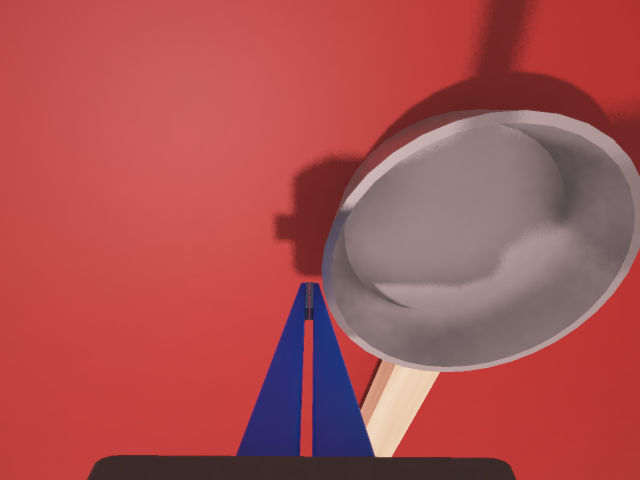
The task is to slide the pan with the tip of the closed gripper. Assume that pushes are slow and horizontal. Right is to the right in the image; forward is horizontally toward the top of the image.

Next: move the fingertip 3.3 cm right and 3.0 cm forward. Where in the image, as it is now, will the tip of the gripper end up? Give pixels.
(396, 226)

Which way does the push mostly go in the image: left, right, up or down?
right

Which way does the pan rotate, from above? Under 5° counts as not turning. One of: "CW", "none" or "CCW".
CW
